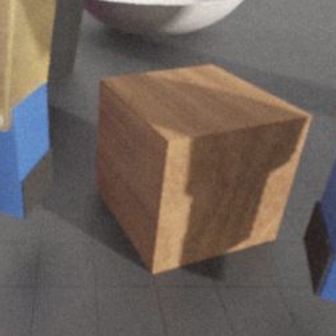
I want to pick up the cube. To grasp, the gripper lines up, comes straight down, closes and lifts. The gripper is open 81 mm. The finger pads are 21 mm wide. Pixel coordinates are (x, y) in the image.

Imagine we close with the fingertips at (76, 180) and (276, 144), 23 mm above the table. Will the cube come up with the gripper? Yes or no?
Yes
